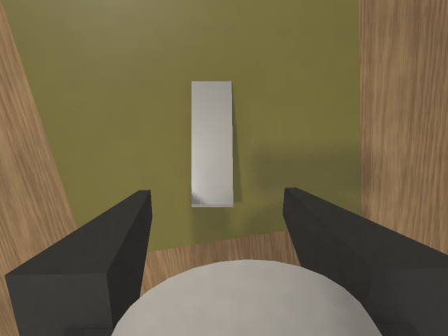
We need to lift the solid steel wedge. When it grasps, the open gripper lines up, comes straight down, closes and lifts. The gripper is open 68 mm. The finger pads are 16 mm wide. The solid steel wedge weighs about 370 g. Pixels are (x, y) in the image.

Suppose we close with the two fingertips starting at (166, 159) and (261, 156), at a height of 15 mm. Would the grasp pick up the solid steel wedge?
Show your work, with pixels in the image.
Way in: clear.
The fingers overlap it by 16 mm from their tips.
Width at the pads: 28 mm
Once gripped, the pads press on it head-on.
Weight: about 370 g
Center of mass: (211, 155), 2 mm horizontally from the middle of where it's gripped
The pads can hold that.
Answer: Yes
